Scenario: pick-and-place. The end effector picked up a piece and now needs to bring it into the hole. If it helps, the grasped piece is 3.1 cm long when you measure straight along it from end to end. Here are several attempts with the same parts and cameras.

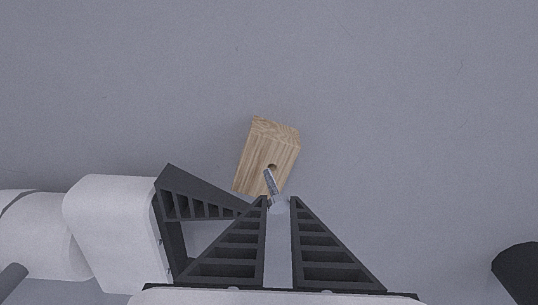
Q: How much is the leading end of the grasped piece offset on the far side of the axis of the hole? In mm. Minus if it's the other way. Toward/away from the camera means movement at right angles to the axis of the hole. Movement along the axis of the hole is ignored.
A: -0.7

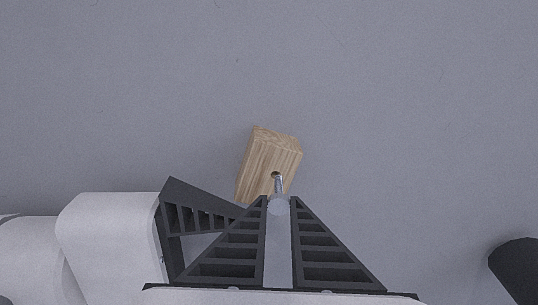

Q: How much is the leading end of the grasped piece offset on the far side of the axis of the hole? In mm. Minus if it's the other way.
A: 0.4
